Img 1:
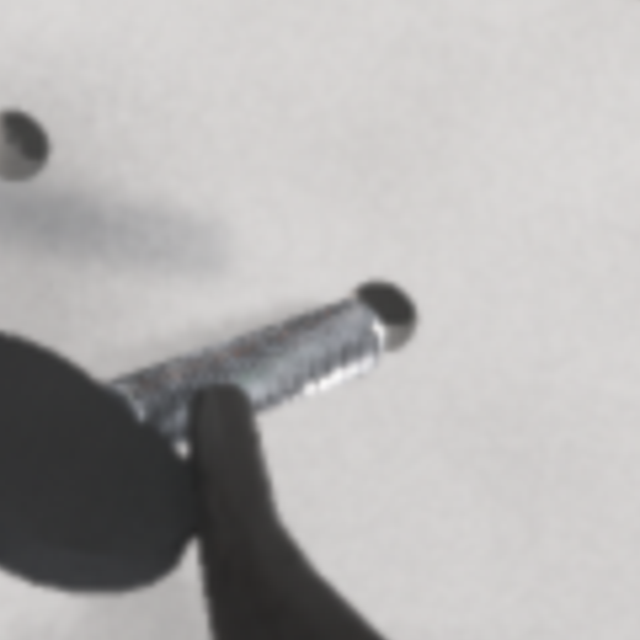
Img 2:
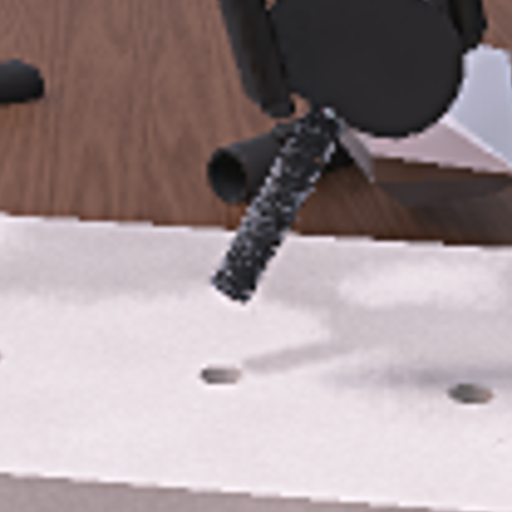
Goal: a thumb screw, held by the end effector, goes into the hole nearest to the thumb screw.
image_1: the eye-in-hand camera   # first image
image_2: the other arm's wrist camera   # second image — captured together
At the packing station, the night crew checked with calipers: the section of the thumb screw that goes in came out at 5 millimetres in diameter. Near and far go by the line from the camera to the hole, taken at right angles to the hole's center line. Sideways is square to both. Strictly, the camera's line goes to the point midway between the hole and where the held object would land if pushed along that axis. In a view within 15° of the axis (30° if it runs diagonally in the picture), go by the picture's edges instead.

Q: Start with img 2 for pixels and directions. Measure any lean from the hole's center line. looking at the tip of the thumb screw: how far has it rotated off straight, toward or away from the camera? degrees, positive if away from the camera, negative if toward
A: -5°
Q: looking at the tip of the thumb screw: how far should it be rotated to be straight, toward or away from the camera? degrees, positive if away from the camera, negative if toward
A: +5°
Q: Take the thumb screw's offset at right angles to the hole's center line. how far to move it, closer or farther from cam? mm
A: farther, 2.3 mm
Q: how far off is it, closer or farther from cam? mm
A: closer, 2.3 mm
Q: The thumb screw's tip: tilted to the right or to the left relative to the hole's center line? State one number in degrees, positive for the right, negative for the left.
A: -27
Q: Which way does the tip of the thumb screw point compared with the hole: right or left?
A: Left
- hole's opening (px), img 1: [379, 316]
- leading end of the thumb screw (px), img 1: [354, 336]
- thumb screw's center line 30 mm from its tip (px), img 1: [17, 459]
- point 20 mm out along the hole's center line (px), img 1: [325, 424]
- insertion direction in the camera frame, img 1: [0.30, -0.26, 0.92]
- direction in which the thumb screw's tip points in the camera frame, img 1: [0.71, -0.17, 0.69]
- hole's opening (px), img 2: [221, 375]
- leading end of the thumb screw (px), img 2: [227, 292]
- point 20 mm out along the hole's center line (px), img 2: [225, 202]
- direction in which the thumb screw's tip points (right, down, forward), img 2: [-0.49, 0.83, 0.27]
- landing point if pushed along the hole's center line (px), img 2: [225, 383]
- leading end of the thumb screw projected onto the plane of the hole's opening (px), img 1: [382, 283]
